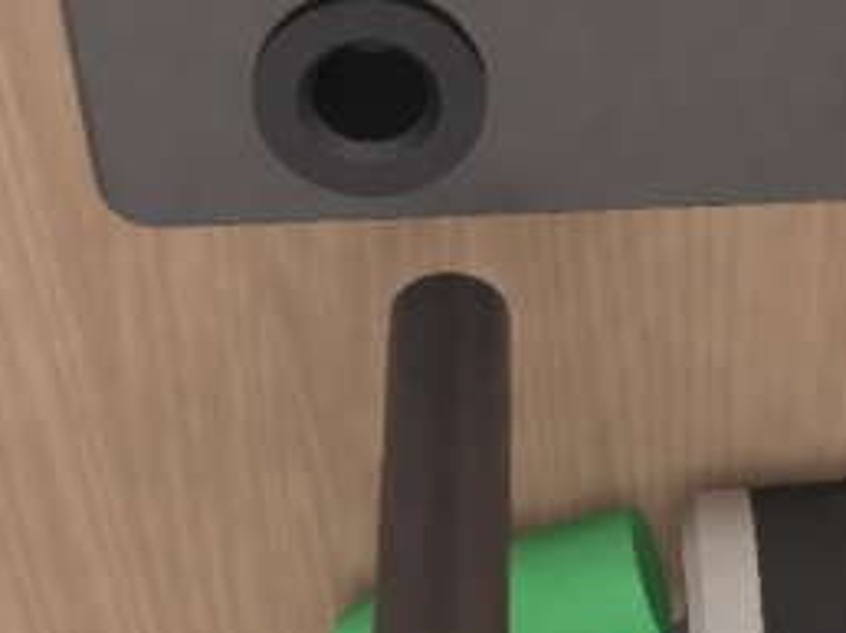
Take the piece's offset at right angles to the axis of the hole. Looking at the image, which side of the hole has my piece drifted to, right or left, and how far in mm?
Right, 8.6 mm
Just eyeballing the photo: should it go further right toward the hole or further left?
It should go further left.
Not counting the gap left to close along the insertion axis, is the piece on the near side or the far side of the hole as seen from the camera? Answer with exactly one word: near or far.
far
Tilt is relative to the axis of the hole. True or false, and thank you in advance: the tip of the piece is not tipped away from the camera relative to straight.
True
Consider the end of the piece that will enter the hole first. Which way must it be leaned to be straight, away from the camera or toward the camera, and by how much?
Away from the camera, 3°
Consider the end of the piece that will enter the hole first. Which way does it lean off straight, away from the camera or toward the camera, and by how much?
Toward the camera, 3°
